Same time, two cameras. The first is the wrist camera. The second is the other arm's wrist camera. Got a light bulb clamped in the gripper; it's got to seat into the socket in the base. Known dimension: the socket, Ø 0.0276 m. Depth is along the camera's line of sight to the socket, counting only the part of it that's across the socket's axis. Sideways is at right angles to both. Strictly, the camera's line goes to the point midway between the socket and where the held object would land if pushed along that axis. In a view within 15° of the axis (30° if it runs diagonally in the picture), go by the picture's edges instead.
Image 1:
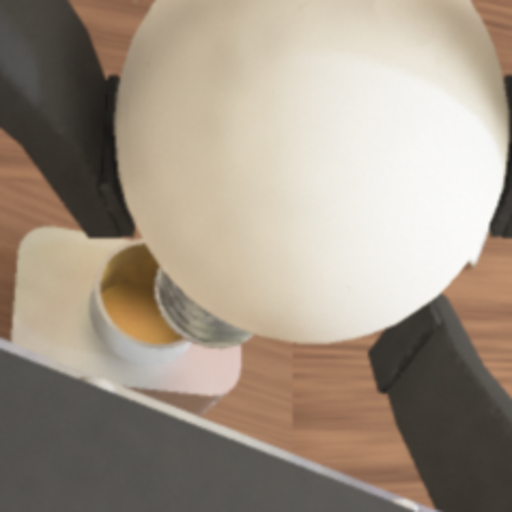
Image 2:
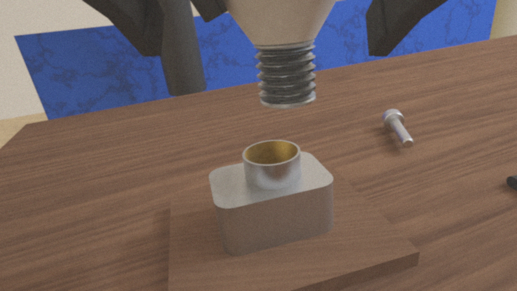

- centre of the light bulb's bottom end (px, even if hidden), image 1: (210, 296)
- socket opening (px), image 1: (154, 293)
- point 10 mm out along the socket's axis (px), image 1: (162, 278)
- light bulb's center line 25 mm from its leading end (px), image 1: (243, 248)
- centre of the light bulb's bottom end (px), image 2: (287, 100)
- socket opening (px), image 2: (271, 151)
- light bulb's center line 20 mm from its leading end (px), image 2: (284, 55)
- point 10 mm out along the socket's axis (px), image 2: (269, 133)
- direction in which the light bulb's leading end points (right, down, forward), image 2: [0.09, 0.91, 0.41]
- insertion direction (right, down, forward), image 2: [0.09, 0.91, 0.41]
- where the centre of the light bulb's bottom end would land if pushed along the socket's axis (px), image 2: (291, 157)
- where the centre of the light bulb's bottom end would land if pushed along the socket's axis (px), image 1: (181, 337)

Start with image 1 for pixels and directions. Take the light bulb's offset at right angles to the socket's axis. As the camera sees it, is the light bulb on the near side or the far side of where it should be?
the near side

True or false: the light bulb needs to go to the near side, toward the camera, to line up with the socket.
False

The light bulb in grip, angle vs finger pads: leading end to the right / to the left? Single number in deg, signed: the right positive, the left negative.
-23
